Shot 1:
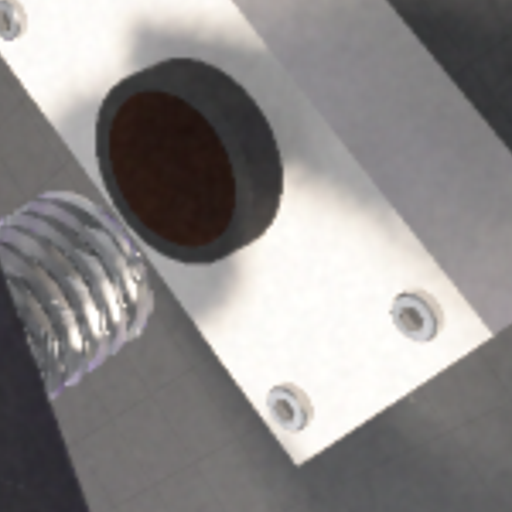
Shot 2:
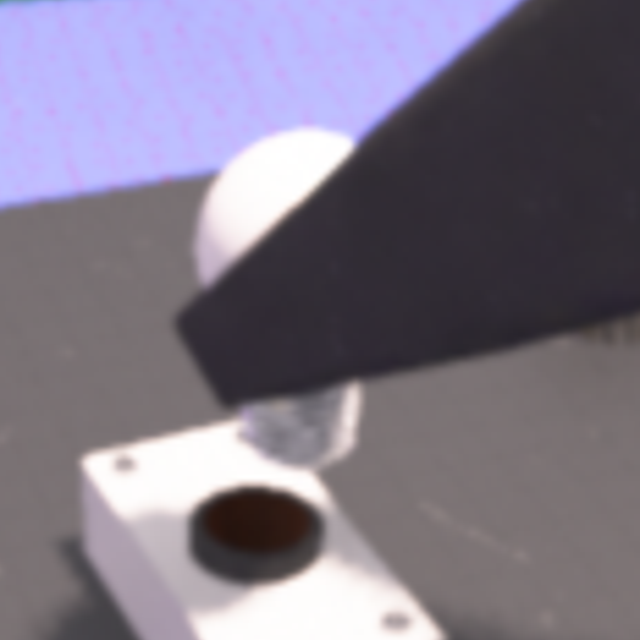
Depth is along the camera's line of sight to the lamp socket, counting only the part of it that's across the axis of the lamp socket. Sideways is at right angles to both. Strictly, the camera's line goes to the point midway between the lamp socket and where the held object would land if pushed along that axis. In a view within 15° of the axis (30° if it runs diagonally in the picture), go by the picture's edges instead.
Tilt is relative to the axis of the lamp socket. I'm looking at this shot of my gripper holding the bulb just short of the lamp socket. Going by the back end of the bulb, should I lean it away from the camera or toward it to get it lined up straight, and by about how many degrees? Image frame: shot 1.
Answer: Toward the camera, 5°
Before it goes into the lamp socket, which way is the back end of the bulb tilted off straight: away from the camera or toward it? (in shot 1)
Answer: The back end is tilted 5° away from the camera.
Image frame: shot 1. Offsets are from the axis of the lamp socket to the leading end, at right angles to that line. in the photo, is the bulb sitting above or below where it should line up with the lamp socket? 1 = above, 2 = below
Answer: 2
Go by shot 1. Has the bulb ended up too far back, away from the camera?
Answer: No
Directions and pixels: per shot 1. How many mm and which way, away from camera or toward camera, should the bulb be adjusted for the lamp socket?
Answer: 4.2 mm away from the camera.
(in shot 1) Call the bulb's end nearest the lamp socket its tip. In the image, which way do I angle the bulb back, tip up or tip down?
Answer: Tip down
